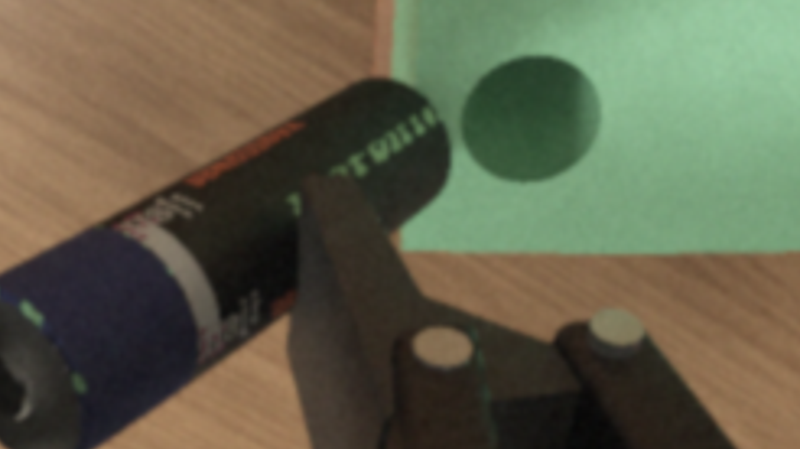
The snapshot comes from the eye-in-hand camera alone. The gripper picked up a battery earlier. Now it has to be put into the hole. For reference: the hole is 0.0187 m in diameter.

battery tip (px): [389, 145]
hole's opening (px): [531, 120]
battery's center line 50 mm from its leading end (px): [125, 314]
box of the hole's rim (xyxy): [460, 55, 601, 182]
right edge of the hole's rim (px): [601, 106]
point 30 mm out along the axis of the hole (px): [566, 252]
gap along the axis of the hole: 4.7 mm
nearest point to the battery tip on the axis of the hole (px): [536, 138]
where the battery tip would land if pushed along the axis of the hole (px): [388, 127]
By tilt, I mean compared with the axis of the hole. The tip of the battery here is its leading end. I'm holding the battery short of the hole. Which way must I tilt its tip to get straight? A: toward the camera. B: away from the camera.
A
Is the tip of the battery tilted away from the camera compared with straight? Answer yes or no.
yes
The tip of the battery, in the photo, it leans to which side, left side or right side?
right
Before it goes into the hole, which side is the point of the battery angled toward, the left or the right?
It's angled toward the right.
